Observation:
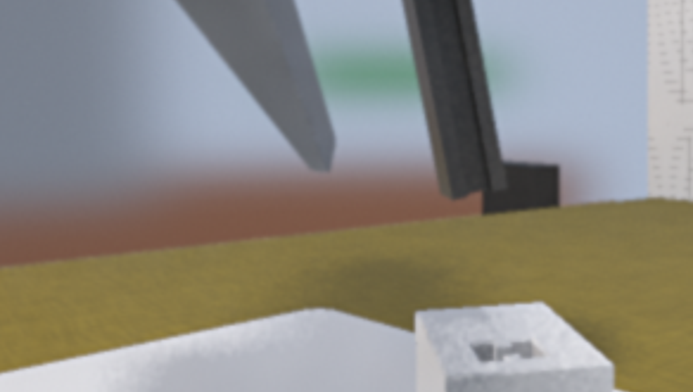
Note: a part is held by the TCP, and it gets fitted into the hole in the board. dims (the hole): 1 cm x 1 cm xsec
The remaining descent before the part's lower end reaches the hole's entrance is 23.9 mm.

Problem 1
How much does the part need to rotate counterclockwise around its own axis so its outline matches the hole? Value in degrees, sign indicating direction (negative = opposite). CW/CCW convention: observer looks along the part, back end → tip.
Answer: -4
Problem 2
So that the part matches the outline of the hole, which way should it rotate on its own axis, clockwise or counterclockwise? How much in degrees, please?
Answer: Clockwise, 4°
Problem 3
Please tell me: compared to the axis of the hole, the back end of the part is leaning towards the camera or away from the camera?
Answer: Towards
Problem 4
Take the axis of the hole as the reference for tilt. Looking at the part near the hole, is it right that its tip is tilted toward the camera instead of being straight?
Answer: No
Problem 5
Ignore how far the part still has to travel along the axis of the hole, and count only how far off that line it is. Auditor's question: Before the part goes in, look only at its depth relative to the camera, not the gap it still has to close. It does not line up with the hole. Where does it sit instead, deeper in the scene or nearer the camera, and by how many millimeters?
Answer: Deeper in the scene, 3.9 mm
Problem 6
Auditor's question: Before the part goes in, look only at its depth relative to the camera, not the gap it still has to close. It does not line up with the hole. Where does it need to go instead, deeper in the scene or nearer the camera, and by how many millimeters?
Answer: Nearer the camera, 3.9 mm
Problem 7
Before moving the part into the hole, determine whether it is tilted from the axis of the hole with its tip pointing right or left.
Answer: Right
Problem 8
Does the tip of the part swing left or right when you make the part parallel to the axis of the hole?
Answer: Left
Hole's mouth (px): [508, 348]
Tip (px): [473, 191]
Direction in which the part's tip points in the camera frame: [0.18, 0.97, 0.13]
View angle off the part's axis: 81°
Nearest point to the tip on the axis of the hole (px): [506, 193]
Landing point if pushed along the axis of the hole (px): [475, 342]
